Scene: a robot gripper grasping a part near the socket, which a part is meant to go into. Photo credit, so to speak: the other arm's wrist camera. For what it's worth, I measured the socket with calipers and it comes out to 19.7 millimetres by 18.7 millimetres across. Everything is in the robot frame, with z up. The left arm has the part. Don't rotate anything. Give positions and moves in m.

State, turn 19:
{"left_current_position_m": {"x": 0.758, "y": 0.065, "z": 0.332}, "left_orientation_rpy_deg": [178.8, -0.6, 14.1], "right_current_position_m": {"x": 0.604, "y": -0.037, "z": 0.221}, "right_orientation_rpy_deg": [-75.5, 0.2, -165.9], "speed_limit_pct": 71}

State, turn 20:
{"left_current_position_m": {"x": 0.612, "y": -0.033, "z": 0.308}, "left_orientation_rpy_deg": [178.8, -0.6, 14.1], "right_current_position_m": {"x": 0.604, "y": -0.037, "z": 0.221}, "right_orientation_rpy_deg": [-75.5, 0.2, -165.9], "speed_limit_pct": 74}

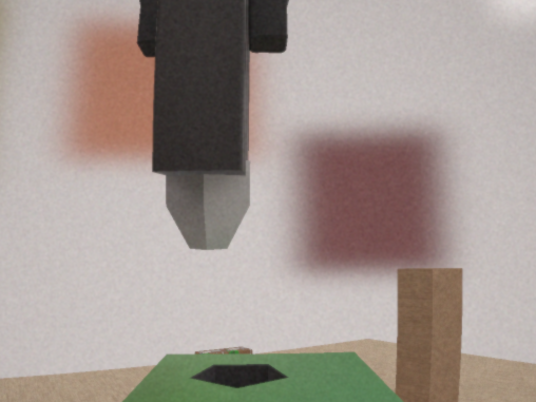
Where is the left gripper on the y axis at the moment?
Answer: -0.033 m
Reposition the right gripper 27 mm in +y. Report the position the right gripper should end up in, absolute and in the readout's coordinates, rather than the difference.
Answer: {"x": 0.604, "y": -0.010, "z": 0.221}
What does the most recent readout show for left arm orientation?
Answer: [178.8, -0.6, 14.1]
